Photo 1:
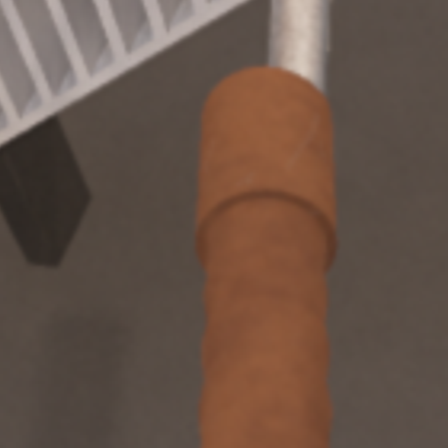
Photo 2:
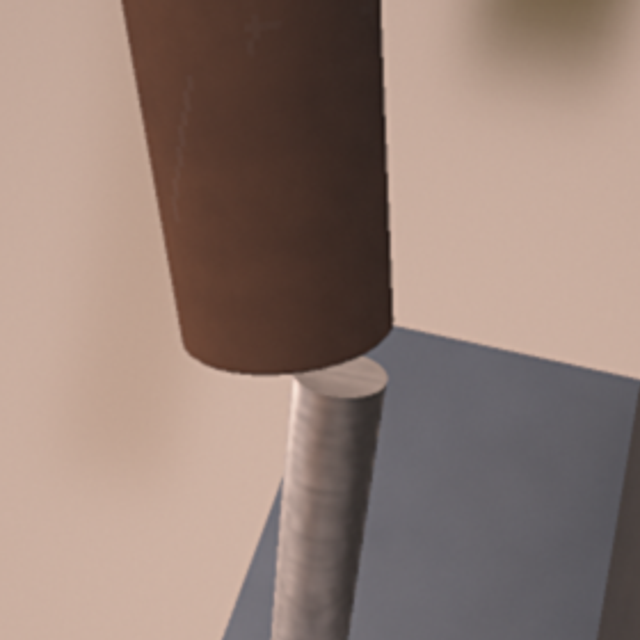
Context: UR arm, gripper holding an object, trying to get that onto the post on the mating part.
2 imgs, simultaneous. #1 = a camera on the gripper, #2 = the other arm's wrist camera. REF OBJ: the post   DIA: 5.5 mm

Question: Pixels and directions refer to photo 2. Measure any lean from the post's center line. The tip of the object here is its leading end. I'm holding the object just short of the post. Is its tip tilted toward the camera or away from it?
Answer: Toward the camera.

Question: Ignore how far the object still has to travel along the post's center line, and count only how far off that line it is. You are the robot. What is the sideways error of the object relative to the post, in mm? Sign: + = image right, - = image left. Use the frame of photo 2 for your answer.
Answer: -3 mm

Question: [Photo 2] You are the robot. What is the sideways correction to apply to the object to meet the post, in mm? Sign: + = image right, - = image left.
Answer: +3 mm

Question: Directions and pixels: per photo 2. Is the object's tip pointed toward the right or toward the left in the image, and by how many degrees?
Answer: Toward the right, 10°

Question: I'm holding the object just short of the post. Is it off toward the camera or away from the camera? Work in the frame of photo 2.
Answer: It's off toward the camera.

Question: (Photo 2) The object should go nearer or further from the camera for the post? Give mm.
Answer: Further, 2 mm.

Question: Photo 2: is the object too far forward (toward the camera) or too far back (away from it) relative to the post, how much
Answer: too far forward, 2 mm
